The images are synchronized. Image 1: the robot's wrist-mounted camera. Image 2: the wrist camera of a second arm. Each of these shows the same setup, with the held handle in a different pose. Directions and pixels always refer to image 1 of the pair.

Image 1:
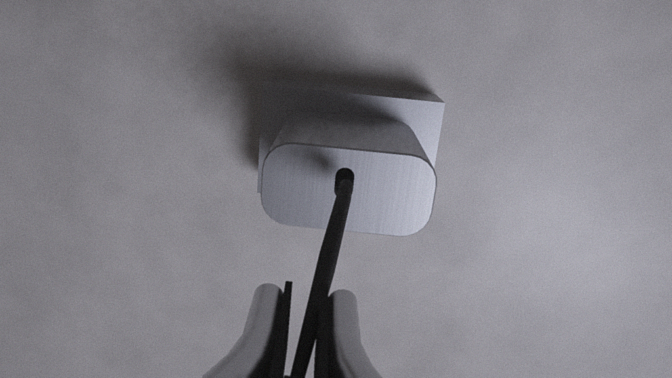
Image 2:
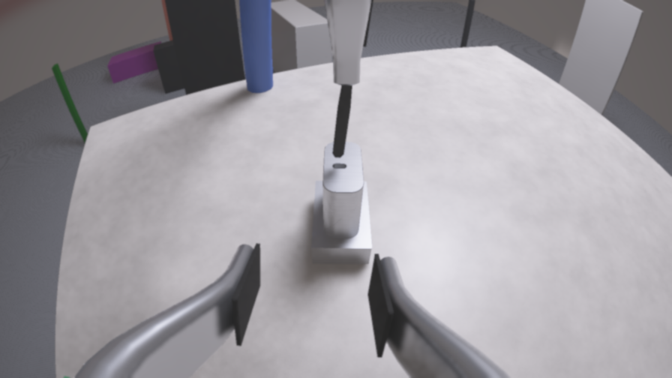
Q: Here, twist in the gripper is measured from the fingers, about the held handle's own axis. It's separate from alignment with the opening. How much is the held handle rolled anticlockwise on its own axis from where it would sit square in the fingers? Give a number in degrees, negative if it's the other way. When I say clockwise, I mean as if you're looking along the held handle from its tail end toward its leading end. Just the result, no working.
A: 0

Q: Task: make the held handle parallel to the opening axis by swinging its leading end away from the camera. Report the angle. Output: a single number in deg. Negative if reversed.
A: 4
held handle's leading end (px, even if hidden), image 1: [346, 187]
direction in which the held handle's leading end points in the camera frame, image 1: [0.12, -0.39, 0.91]

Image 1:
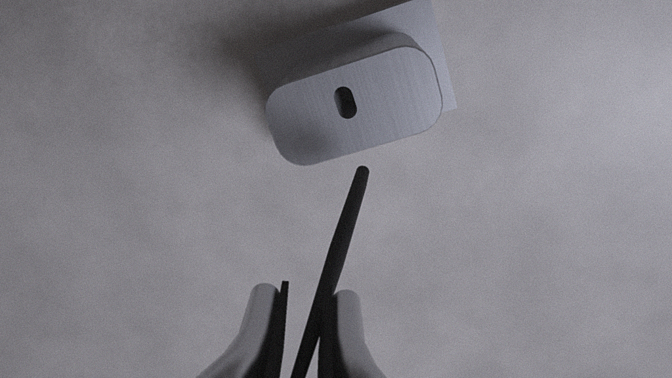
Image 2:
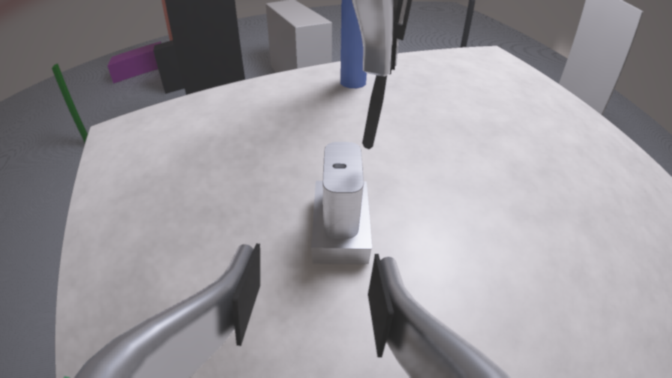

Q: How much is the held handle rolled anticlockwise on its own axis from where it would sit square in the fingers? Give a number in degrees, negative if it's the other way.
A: -3

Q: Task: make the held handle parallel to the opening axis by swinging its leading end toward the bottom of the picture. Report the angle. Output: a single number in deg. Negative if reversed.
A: 6
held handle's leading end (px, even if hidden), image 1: [362, 173]
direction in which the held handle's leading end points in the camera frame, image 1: [0.18, -0.45, 0.87]

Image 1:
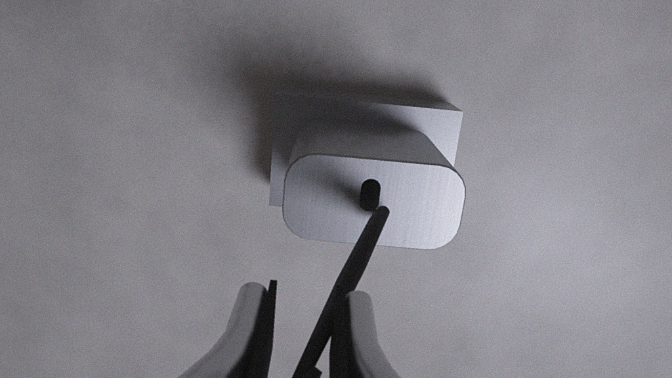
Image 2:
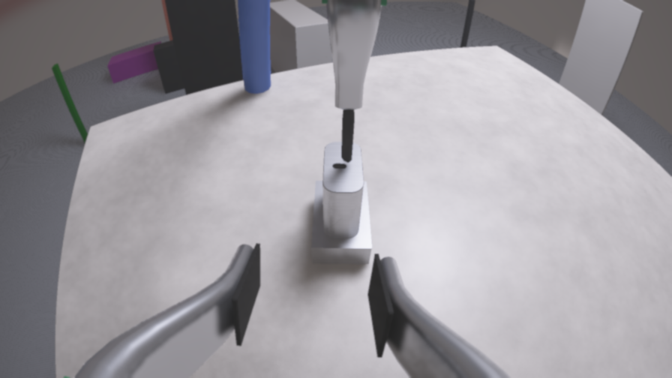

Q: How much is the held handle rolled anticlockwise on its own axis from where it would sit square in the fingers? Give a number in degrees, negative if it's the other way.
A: -30

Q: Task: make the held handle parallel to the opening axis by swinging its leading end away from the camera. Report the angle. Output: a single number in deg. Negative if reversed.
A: -6
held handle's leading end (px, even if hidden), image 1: [380, 213]
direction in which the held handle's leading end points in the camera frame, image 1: [0.24, -0.27, 0.93]
